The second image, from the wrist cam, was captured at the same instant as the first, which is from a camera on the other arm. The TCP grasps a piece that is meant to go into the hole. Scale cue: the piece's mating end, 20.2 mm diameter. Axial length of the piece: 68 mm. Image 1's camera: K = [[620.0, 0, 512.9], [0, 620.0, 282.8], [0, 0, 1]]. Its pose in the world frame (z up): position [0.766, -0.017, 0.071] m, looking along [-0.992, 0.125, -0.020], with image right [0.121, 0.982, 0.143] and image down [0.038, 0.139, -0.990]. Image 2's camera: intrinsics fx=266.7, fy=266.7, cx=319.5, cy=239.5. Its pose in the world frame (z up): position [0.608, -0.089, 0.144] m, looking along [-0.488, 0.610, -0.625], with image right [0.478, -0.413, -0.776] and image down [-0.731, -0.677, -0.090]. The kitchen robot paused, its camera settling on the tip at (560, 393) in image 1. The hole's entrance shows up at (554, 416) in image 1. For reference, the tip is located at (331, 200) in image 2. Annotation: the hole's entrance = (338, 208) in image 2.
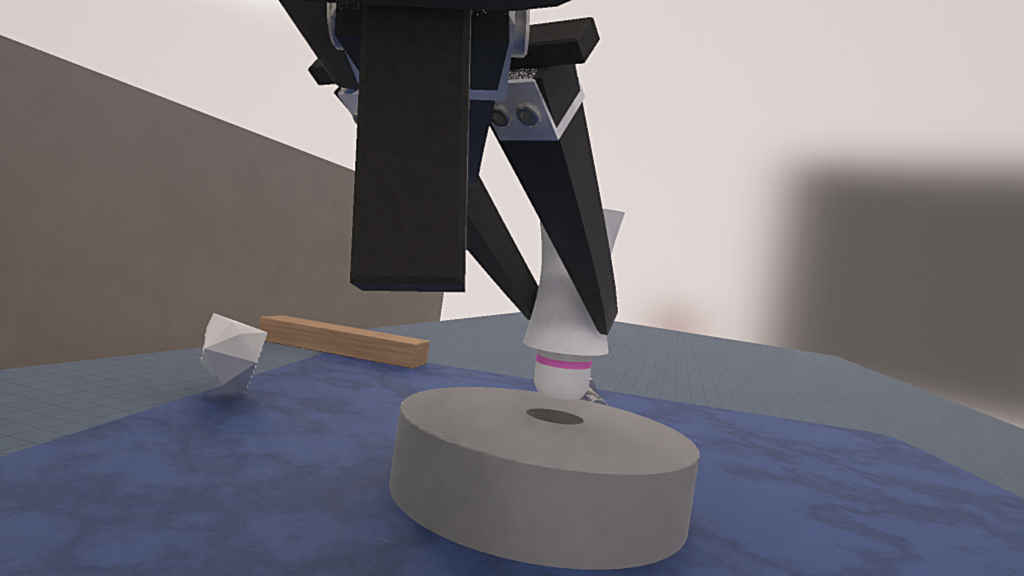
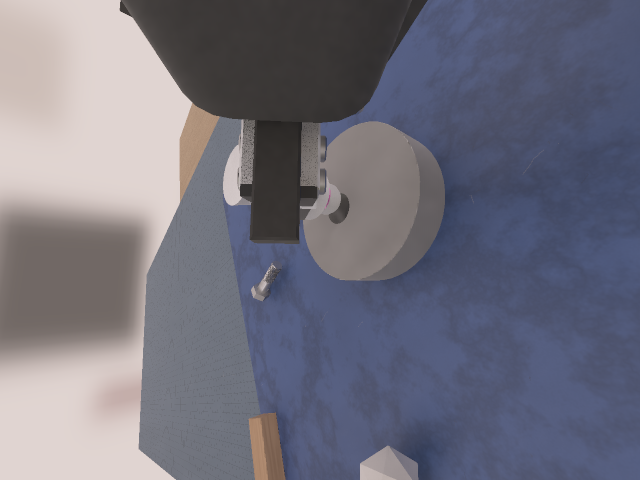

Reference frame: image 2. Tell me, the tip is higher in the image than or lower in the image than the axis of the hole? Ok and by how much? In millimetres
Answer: 4.3 mm higher
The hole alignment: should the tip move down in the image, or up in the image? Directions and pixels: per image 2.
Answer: Down
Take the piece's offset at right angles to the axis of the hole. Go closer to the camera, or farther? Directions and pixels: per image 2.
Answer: Farther.
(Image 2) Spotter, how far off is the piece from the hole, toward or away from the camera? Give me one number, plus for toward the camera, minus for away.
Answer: +2.8 mm
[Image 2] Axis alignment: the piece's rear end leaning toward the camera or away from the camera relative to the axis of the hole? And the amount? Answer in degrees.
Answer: 3.3 degrees toward
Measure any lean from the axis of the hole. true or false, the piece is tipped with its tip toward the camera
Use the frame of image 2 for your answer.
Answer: false
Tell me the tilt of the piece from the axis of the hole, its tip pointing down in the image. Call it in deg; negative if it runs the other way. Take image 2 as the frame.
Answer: 1.1
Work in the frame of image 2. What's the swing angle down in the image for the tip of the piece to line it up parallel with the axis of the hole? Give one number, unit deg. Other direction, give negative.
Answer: -1.1
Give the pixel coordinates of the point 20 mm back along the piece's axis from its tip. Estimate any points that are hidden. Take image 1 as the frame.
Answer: (566, 339)
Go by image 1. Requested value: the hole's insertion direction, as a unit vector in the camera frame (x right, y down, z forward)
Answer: [-0.14, 0.99, 0.02]
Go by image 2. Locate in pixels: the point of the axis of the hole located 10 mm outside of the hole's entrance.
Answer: (327, 206)
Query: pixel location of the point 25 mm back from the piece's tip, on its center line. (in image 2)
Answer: (302, 192)
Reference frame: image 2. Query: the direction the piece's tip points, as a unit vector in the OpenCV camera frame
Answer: [0.74, 0.09, 0.67]
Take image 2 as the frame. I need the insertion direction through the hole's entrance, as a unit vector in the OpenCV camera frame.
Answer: [0.78, 0.09, 0.62]
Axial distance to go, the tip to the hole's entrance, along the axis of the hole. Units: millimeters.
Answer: 9.6 mm
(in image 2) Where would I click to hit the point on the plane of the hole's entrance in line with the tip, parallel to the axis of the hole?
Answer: (342, 203)
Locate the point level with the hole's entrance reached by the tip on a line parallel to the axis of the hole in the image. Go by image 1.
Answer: (556, 419)
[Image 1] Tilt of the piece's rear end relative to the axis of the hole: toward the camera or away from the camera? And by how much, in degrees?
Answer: 3.0 degrees toward
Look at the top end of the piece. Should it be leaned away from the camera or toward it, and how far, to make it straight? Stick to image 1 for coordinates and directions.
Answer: Away from the camera, 3.0 degrees
